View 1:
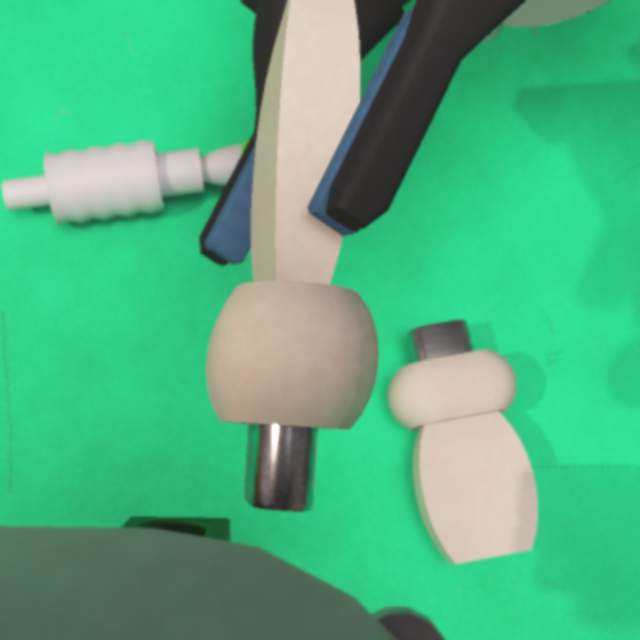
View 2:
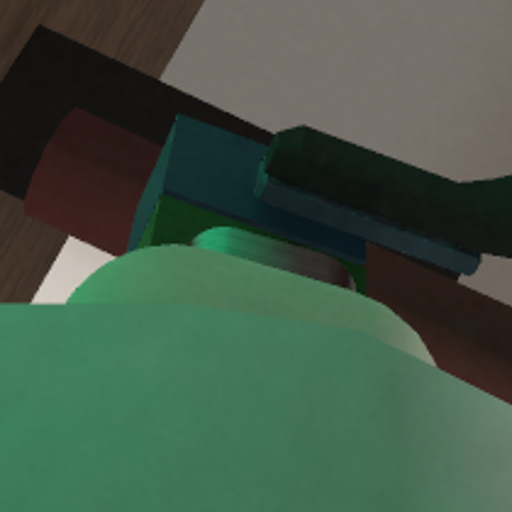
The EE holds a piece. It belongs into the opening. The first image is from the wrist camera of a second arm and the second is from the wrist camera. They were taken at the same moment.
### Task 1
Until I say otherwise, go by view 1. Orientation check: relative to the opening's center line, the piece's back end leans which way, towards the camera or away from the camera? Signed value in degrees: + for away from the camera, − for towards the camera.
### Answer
4.2
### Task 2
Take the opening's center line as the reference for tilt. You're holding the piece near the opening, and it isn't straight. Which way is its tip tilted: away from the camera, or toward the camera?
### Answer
toward
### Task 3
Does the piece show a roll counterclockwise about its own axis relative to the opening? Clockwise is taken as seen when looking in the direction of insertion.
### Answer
Yes
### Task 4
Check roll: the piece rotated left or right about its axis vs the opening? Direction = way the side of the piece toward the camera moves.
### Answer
Right
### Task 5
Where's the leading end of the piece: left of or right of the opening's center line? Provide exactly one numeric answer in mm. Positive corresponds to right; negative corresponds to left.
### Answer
11.5
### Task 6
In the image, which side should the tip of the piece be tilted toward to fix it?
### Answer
Right
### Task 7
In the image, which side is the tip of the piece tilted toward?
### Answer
Left
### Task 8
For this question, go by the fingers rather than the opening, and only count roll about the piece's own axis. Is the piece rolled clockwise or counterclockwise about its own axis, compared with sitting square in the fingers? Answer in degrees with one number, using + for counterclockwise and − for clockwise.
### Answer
-17.9
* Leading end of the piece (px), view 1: [276, 504]
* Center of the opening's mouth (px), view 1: [170, 532]
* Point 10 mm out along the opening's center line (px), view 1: [170, 440]
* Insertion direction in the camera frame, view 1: [-0.01, 1.00, 0.05]
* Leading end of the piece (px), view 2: [270, 272]
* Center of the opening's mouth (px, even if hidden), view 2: [231, 349]
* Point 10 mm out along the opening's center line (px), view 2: [221, 431]
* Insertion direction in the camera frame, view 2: [0.03, -0.52, 0.86]
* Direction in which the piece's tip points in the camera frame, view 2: [0.08, -0.45, 0.89]
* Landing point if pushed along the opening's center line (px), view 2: [272, 249]
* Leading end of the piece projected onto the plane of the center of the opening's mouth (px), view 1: [276, 532]
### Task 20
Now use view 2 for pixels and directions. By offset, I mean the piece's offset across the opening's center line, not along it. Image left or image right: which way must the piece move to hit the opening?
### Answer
Image left
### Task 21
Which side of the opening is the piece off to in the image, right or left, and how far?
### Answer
Right, 2.5 mm
